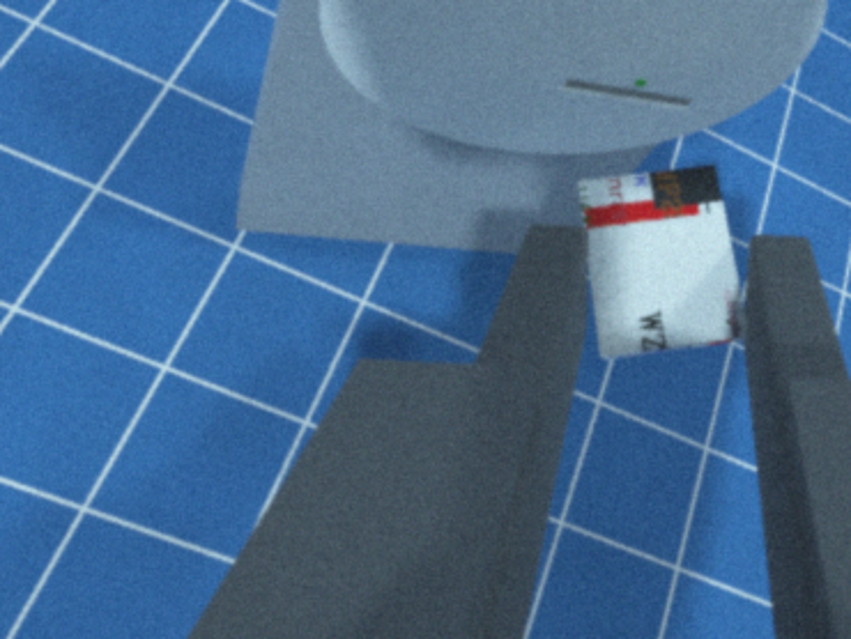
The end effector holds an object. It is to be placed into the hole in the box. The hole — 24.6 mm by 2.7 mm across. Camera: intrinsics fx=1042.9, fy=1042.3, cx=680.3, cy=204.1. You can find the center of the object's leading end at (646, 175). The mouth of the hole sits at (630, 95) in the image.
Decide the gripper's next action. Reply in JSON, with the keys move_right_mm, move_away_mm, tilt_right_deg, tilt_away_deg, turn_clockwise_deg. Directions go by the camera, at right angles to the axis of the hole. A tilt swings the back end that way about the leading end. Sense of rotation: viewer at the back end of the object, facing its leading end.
{"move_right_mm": -1.7, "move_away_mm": -0.9, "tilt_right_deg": -3, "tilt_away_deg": 2, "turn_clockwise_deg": 24}
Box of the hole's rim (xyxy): [562, 80, 694, 108]
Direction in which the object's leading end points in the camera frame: [-0.16, -0.88, 0.45]
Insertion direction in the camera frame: [-0.10, -0.90, 0.42]
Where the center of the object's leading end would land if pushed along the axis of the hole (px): (639, 96)
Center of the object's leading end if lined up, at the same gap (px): (637, 173)
